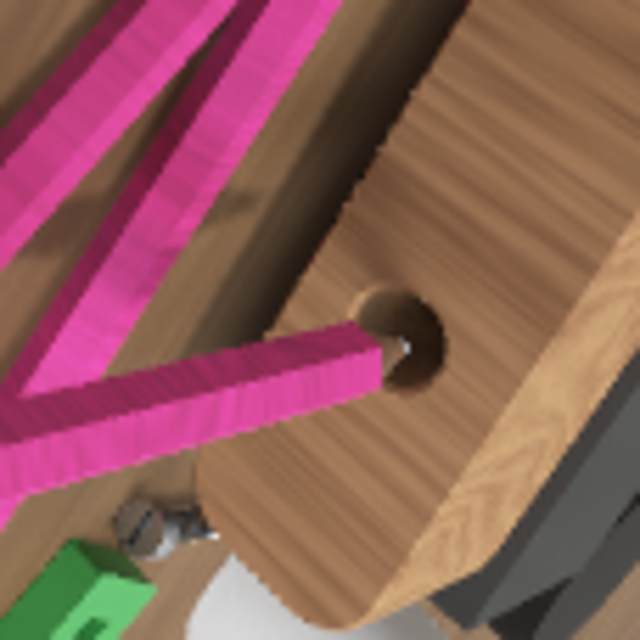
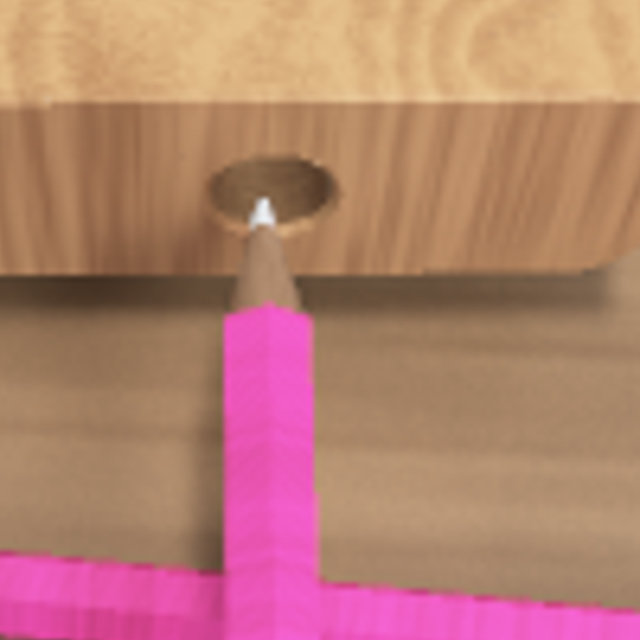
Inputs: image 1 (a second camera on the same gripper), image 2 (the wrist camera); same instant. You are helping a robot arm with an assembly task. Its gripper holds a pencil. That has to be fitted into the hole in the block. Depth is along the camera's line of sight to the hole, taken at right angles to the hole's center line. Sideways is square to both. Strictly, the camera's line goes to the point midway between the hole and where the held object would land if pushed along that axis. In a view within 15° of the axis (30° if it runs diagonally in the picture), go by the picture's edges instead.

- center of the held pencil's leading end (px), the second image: [263, 200]
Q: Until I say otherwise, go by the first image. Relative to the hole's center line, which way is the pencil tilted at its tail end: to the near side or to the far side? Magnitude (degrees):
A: 0 degrees
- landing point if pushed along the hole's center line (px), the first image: [413, 343]
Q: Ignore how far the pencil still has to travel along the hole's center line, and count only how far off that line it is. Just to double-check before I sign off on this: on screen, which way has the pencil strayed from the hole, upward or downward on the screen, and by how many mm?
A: Downward, 1.0 mm
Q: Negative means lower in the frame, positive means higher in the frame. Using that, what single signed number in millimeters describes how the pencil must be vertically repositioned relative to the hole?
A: +1.0 mm
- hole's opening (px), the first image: [396, 338]
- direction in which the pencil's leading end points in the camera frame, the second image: [0.01, -0.94, 0.34]
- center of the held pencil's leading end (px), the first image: [406, 345]
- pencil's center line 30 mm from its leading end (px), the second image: [269, 519]
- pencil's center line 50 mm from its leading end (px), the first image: [146, 414]
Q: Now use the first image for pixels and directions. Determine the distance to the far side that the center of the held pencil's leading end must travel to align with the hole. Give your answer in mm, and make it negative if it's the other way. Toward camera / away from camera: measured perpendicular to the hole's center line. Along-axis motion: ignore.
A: 1.7
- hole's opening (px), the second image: [271, 197]
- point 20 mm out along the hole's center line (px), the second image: [276, 402]
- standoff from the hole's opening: 1.6 mm
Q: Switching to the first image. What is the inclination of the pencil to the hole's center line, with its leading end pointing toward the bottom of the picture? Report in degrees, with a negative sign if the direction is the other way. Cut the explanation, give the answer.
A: 0
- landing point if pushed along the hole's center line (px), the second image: [262, 185]
